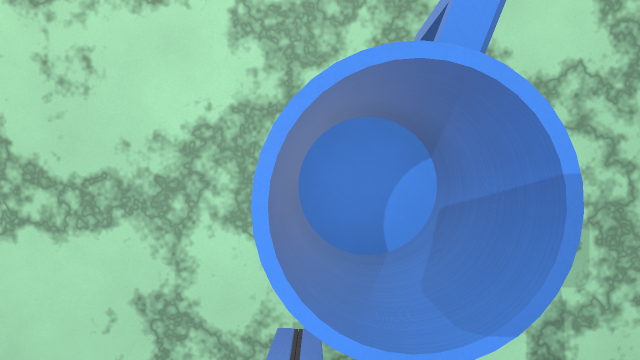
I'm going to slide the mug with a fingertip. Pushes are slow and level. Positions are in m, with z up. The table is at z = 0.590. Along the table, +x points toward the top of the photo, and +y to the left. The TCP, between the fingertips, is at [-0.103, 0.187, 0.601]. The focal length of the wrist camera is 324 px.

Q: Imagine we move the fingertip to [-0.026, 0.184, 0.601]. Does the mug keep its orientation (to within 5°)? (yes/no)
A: no

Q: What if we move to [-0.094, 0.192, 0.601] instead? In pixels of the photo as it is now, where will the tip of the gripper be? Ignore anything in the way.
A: [287, 328]

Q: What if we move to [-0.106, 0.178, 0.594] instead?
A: [320, 346]

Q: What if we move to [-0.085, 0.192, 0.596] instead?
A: [288, 303]
